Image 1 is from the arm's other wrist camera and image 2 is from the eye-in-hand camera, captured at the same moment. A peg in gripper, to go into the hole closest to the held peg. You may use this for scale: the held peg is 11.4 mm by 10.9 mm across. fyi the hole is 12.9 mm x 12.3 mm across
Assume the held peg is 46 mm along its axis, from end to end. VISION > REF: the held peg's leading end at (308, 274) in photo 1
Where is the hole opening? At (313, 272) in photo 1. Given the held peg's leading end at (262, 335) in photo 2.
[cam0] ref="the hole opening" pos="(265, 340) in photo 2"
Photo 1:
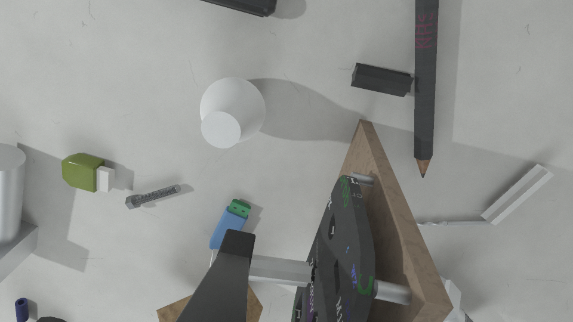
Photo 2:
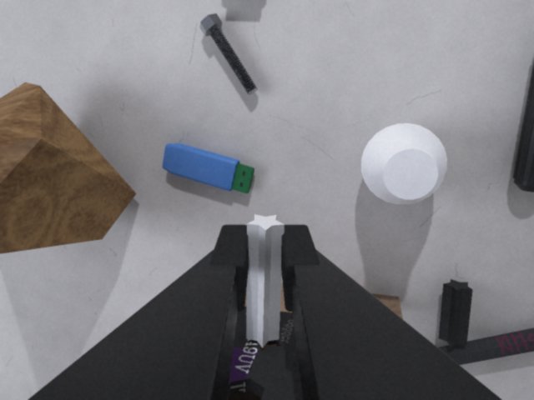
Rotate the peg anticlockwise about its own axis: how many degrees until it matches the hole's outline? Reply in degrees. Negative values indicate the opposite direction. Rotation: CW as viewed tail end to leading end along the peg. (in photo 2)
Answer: -14
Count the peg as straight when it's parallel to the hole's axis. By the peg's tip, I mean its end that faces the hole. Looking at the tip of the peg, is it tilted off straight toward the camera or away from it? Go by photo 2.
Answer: Away
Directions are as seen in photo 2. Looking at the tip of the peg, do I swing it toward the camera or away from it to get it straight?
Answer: Toward
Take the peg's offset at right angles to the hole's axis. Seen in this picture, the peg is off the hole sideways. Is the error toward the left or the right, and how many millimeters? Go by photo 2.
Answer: Toward the left, 1.2 mm
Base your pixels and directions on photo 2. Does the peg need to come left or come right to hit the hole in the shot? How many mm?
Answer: Right, 1.2 mm
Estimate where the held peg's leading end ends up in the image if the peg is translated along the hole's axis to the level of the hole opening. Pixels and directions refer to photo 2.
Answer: (262, 341)
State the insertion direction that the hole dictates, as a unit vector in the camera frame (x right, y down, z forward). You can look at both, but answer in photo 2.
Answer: [0.00, 0.97, 0.24]
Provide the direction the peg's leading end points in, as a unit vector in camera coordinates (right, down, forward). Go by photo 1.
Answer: [0.96, 0.20, 0.21]
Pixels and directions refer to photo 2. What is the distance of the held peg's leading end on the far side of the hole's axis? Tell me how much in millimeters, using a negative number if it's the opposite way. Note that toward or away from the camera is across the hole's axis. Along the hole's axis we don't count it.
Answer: -0.5
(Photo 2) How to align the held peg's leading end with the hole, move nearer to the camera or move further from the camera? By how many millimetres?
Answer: 0.5 mm further
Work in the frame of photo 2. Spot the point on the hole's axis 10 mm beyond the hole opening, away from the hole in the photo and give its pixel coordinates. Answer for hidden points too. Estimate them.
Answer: (266, 315)
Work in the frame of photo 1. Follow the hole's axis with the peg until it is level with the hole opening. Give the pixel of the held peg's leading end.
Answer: (313, 275)
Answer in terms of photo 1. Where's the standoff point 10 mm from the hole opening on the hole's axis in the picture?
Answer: (293, 268)
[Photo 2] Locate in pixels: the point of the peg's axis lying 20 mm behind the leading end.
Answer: (263, 289)
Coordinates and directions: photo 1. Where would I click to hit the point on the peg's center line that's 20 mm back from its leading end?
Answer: (267, 269)
